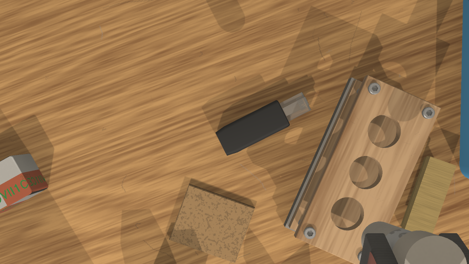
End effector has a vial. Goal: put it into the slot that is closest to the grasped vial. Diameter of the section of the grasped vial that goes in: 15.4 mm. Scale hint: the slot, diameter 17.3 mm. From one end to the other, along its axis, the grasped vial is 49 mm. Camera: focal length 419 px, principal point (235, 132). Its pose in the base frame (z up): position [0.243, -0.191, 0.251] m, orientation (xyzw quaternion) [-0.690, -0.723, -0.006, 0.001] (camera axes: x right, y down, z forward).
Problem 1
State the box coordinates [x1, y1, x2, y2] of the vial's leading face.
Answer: [362, 223, 396, 257]
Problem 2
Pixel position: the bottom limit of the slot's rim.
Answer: (347, 230)
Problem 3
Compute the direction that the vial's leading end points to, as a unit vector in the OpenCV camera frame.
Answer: [0.00, 0.09, 1.00]
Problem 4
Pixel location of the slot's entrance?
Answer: (347, 213)
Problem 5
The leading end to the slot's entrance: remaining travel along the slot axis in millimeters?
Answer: 47.0 mm
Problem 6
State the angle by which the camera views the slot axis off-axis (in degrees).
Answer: 19°
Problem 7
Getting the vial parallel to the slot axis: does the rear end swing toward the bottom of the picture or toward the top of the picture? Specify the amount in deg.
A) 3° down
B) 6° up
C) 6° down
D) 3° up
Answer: C
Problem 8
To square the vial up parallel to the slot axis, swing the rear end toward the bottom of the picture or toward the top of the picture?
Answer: Down
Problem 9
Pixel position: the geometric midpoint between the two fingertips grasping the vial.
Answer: (406, 251)
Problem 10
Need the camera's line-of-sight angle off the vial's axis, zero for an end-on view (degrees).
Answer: 20°
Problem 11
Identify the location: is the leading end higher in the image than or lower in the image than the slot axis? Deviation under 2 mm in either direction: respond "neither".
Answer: neither
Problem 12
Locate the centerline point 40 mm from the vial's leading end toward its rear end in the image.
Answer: (422, 261)
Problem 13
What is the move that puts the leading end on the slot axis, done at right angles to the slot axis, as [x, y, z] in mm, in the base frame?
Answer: [-1.3, -0.1, 0.0]
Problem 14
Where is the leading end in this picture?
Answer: (379, 240)
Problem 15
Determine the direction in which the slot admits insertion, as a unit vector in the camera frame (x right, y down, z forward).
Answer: [-0.01, -0.01, 1.00]
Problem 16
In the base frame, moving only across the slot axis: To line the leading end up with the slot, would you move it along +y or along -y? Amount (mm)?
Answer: -y, 0.1 mm
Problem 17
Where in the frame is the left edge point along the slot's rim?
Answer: (330, 213)
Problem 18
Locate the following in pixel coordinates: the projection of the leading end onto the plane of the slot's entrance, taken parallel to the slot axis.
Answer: (347, 216)
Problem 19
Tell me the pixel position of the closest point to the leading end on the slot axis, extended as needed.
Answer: (379, 237)
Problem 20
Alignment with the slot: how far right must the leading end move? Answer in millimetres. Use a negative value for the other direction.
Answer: 0.0
